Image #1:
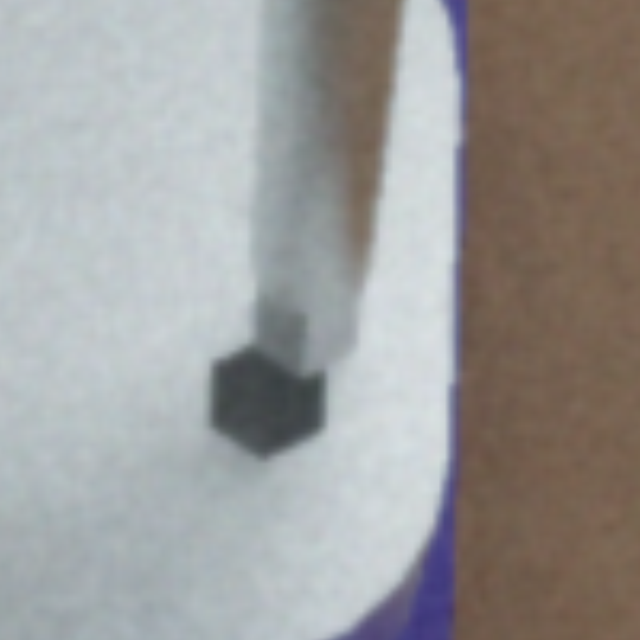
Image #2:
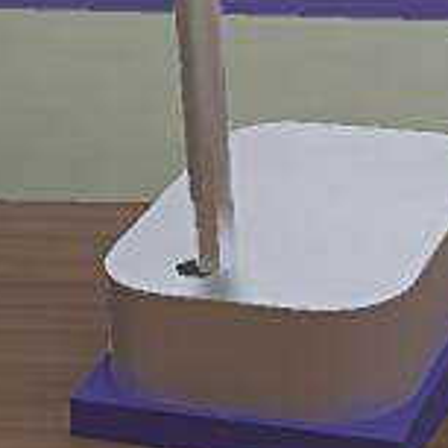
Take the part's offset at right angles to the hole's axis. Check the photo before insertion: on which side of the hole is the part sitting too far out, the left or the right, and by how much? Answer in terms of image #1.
The right, 1 mm
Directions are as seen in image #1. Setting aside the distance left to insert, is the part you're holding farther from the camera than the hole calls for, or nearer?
Farther
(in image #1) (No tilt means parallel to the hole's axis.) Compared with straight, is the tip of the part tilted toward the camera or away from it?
The tip is tilted 2° away from the camera.
